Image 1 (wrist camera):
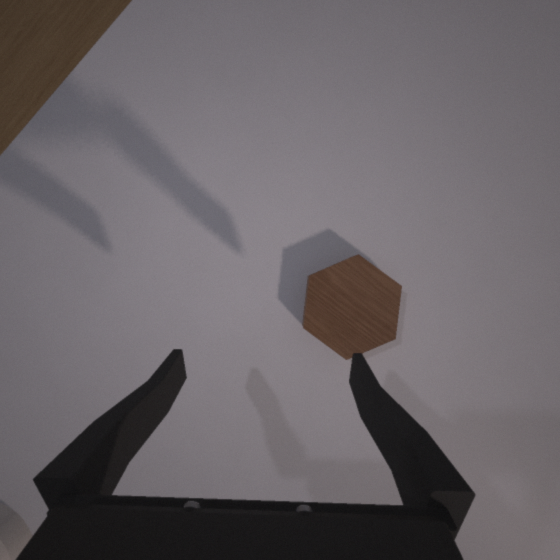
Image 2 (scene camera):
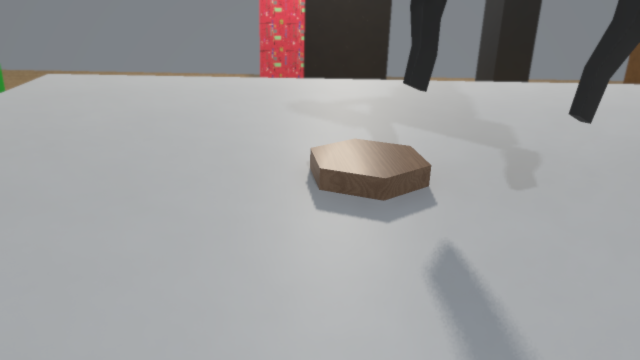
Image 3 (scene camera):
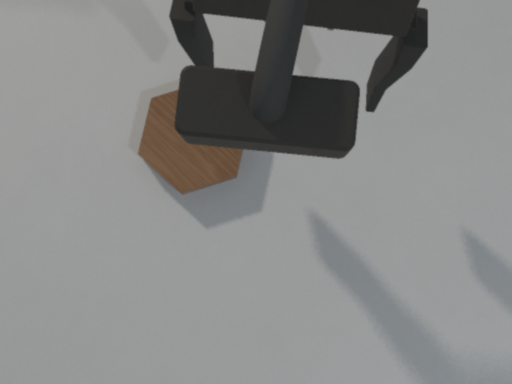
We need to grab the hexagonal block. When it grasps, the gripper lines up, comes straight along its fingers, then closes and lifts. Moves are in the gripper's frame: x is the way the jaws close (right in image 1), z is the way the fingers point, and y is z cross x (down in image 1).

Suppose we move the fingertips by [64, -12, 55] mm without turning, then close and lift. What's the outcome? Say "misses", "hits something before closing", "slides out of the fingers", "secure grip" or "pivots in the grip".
secure grip

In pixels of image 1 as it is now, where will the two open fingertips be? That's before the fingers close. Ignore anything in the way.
[287, 307] and [416, 310]

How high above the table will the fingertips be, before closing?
12 mm
